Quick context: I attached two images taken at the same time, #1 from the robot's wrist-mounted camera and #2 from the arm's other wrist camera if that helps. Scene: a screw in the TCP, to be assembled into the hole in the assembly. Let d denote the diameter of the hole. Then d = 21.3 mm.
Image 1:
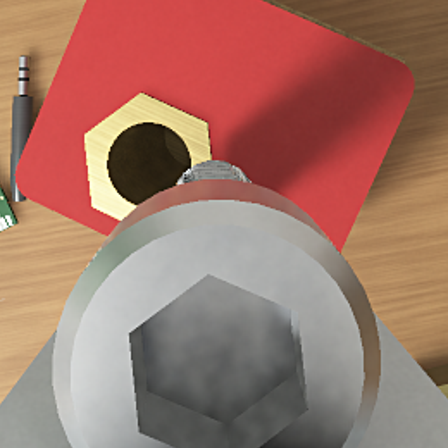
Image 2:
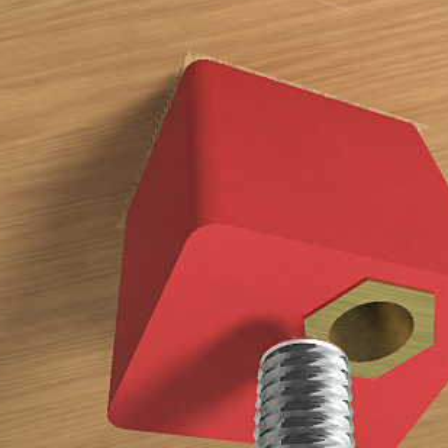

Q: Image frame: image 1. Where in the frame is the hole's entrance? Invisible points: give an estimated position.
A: [149, 165]
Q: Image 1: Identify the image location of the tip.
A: [214, 202]
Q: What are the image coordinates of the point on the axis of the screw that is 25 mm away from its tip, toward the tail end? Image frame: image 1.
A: [214, 220]
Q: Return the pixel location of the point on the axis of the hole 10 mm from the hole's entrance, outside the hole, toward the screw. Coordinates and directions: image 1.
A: [138, 172]
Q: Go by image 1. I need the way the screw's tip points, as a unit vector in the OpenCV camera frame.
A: [-0.06, 0.03, 1.00]
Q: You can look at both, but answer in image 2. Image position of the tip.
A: [304, 362]
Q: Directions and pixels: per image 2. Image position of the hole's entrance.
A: [371, 332]
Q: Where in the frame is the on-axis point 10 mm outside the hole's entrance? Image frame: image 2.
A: [381, 368]
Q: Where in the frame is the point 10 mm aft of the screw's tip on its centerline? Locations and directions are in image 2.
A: [304, 405]
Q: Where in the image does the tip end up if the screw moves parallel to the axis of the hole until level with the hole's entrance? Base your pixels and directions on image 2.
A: [296, 322]
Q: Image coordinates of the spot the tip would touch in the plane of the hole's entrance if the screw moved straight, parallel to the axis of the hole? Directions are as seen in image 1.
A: [221, 193]
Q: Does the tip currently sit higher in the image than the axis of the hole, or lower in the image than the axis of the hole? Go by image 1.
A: Lower
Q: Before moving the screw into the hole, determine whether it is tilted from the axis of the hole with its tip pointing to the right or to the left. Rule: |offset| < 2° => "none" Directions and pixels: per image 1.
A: Left
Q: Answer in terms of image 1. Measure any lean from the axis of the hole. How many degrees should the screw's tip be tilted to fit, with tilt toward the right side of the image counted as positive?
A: 10°
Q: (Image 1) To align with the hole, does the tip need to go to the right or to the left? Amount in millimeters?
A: Left, 18 mm
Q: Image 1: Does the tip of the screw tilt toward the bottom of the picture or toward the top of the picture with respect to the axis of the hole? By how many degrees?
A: Down, 4°
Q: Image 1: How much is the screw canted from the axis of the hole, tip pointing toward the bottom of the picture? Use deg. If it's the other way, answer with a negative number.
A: 4
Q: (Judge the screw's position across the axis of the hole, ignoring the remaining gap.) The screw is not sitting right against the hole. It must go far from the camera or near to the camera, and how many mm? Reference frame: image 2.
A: Far from the camera, by 10 mm.
